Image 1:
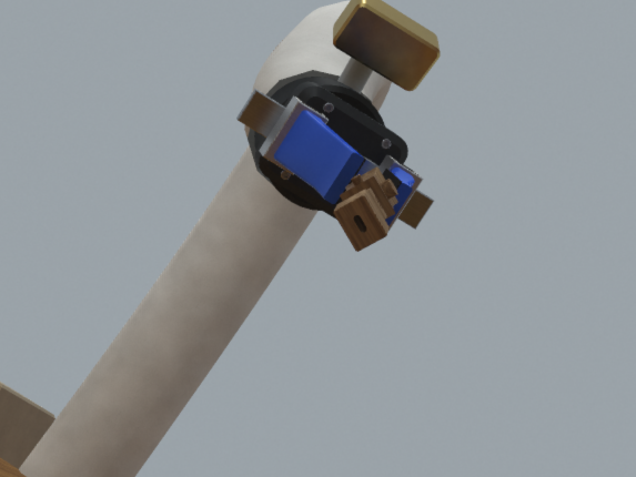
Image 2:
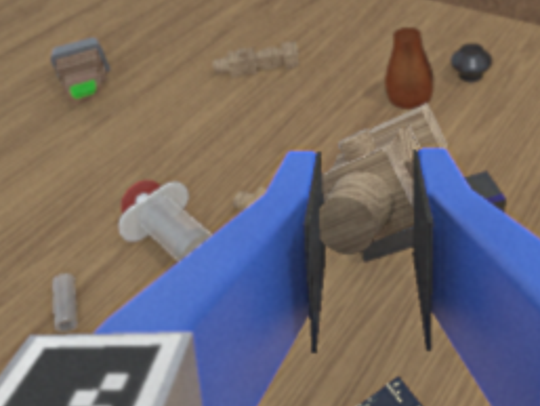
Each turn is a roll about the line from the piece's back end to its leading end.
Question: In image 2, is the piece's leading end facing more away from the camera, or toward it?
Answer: away
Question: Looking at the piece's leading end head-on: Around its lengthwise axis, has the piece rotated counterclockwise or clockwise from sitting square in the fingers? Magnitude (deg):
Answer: 25° clockwise
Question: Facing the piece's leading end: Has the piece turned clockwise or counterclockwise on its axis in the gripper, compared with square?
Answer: clockwise
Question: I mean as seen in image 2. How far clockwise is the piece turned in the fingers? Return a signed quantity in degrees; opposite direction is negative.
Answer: -25
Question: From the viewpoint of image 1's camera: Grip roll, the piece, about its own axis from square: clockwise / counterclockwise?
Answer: clockwise
